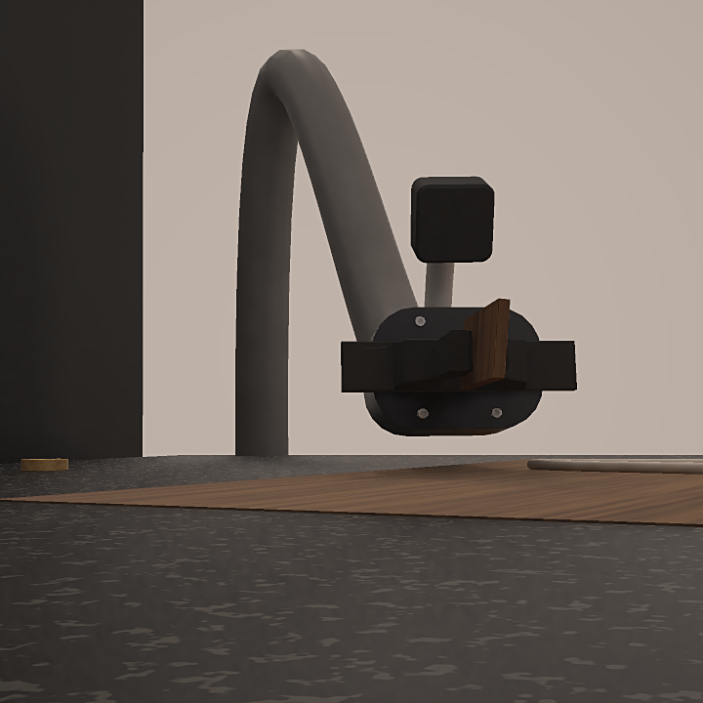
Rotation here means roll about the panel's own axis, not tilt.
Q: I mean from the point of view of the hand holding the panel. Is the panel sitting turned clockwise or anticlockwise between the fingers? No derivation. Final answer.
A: anticlockwise
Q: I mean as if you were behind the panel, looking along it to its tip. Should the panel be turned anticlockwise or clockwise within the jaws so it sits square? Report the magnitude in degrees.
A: 6 deg clockwise
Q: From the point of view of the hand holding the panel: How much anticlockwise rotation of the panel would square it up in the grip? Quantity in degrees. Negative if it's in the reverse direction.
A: -6
